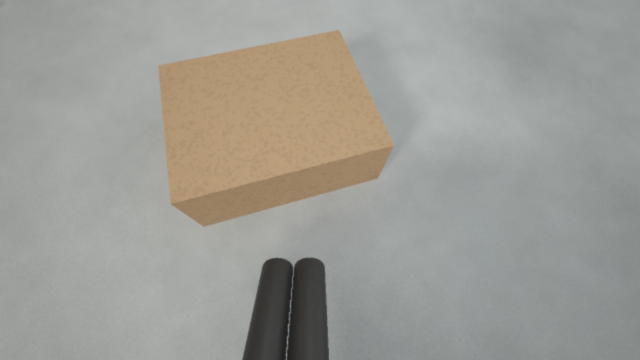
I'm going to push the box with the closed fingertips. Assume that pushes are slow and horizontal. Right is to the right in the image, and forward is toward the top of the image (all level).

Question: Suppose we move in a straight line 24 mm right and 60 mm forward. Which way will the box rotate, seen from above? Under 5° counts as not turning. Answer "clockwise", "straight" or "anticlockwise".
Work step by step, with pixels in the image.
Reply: The push goes from (293, 266) to (353, 127).
In the image, it goes mostly up.
The center of mass is at (273, 125).
The push's line passes right of the center of mass.
Pushing up, right of the center of mass, turns it counterclockwise.
Answer: anticlockwise

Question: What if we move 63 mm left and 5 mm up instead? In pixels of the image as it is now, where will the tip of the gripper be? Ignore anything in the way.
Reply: (105, 264)

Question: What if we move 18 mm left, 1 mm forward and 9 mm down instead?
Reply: (247, 266)
